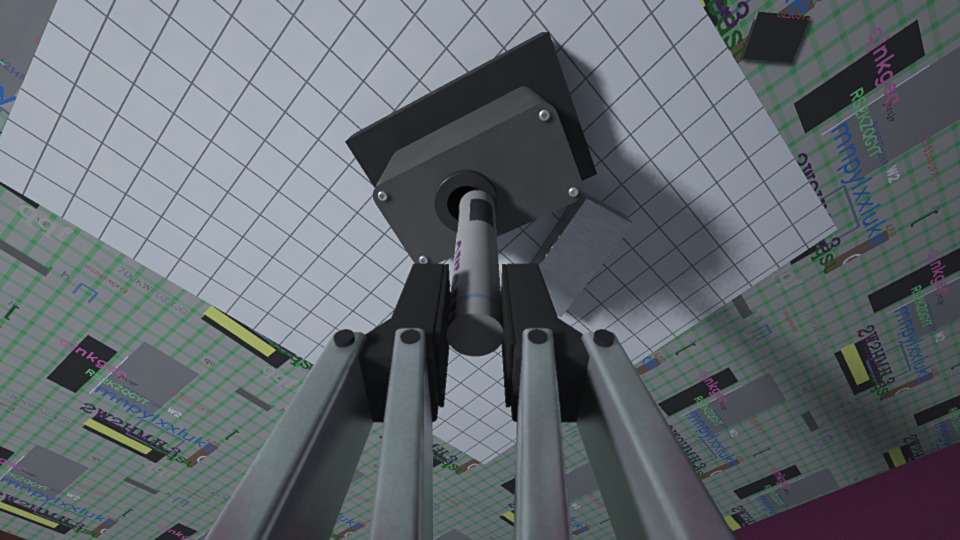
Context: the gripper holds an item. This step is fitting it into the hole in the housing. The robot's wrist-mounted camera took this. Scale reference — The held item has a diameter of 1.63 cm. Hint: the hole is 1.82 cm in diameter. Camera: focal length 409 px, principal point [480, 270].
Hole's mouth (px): [466, 204]
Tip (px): [477, 206]
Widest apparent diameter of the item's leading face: 35 px
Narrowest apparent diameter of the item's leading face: 32 px
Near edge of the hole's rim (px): [465, 185]
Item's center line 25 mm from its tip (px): [476, 231]
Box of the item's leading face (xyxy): [459, 190, 494, 222]
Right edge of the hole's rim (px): [485, 203]
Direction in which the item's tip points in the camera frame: [0.00, -0.54, 0.84]
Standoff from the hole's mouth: 3.0 mm
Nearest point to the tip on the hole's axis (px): [466, 206]
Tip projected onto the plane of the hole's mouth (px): [476, 204]
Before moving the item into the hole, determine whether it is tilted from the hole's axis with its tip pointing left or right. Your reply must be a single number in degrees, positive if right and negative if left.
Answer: 2.3
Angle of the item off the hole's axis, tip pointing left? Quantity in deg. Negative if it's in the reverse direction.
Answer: -2.3
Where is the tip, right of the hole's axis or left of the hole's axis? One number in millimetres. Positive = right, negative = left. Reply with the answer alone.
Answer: 5.0
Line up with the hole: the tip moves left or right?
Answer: Left
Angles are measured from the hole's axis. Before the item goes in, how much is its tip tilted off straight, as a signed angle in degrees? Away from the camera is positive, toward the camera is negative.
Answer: -2.4°
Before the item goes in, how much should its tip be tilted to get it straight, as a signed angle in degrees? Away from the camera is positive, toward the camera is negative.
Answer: +2.4°
